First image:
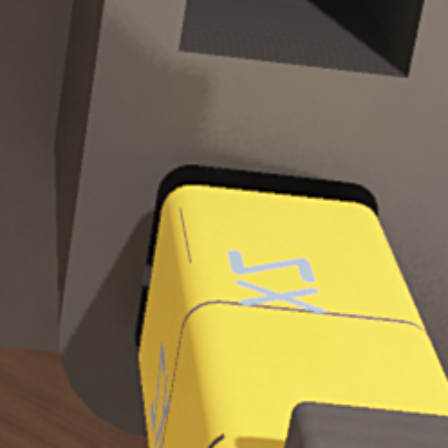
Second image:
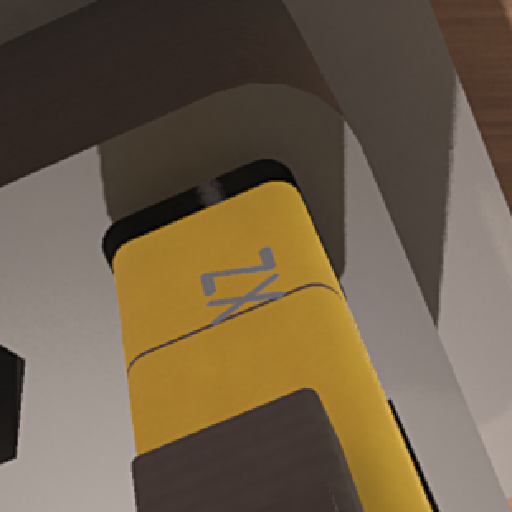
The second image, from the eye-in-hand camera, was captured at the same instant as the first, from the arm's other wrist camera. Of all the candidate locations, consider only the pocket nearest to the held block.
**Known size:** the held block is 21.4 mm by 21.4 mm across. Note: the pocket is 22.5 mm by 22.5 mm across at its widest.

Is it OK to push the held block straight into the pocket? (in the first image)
Yes. It's lined up and straight, so slide it straight in.
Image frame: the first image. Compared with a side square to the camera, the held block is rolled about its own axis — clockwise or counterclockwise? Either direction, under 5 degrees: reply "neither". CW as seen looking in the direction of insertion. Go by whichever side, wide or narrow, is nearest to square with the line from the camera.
clockwise
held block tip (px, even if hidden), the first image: [256, 290]
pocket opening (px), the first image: [254, 275]
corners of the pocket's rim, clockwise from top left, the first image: [161, 160], [384, 185], [342, 384], [130, 361]
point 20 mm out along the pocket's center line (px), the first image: [278, 366]
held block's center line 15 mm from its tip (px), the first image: [274, 359]
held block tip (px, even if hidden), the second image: [234, 292]
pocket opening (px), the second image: [225, 275]
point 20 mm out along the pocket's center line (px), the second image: [248, 357]
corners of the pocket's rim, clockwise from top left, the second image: [91, 231], [282, 148], [355, 318], [172, 394]
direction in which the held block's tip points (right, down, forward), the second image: [-0.02, -0.41, 0.91]
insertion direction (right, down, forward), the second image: [-0.02, -0.41, 0.91]
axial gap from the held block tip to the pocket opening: 4 mm
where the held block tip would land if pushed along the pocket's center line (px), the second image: [229, 276]
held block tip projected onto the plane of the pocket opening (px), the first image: [251, 272]
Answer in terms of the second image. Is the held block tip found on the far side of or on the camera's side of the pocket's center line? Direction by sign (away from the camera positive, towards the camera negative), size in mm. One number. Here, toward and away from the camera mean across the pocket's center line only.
0
